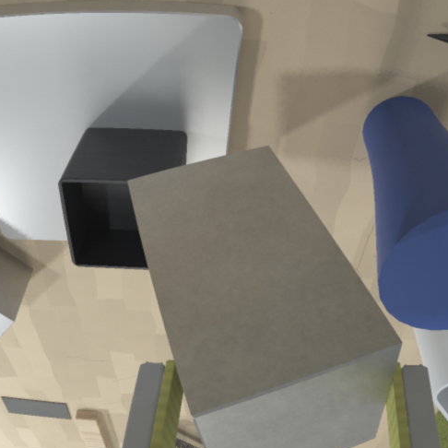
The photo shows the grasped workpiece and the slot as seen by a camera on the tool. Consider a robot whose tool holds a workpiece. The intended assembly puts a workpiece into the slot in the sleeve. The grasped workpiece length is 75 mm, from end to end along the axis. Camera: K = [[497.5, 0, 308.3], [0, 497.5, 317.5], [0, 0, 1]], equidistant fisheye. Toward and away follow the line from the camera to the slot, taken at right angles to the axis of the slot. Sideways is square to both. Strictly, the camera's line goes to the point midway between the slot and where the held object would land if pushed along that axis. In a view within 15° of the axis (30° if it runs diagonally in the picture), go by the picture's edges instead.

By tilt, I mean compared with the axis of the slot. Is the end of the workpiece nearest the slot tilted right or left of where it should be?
left

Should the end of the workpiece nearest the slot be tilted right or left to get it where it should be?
right

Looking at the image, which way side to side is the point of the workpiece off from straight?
Left

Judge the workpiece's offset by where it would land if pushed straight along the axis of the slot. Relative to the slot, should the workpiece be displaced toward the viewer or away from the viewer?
Away from the viewer

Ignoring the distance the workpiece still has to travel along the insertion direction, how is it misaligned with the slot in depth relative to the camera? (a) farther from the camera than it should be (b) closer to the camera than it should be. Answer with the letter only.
b

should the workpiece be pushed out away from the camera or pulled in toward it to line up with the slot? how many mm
pushed out away from the camera, 36.4 mm

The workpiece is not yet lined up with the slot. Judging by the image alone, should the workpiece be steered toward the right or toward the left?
Toward the left

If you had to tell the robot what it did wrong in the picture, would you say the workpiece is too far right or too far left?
I'd say it's too far right.

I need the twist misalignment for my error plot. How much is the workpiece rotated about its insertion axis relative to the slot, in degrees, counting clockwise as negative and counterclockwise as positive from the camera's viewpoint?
10°

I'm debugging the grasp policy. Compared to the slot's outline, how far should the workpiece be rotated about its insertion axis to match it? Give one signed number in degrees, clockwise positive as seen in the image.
10°
